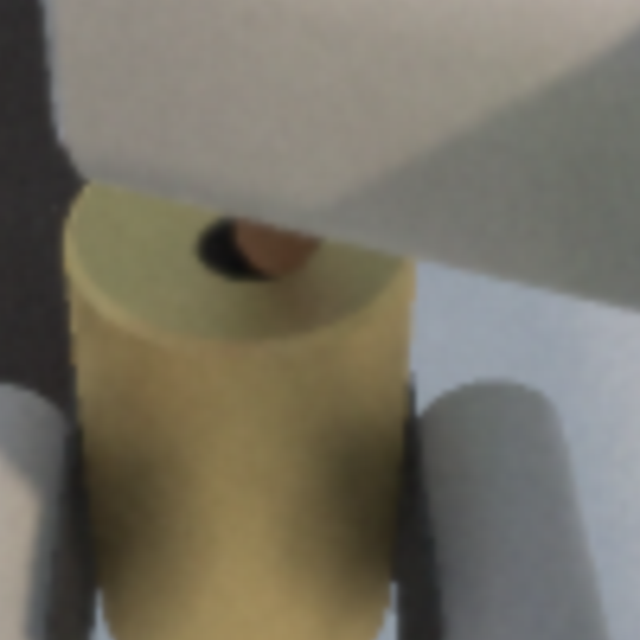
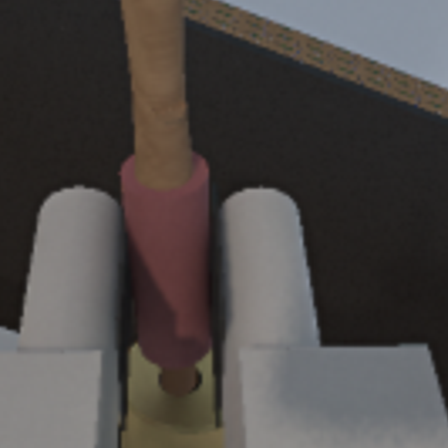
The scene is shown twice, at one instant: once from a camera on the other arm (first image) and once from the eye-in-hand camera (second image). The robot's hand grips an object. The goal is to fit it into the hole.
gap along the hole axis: 0.02 cm
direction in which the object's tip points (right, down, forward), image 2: [-0.02, 0.76, 0.65]
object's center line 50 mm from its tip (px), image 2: (162, 151)
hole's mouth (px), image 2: (180, 378)
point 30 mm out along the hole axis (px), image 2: (179, 247)
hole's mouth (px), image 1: (250, 247)
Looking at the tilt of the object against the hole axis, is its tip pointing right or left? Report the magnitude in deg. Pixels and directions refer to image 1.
0°
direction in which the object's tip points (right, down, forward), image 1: [-0.08, 0.66, 0.75]
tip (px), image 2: (179, 387)
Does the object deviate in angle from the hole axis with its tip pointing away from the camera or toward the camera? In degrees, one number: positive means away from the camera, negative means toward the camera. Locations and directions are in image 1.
2
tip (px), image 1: (279, 253)
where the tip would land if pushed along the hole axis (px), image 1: (279, 256)
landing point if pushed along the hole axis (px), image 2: (179, 388)
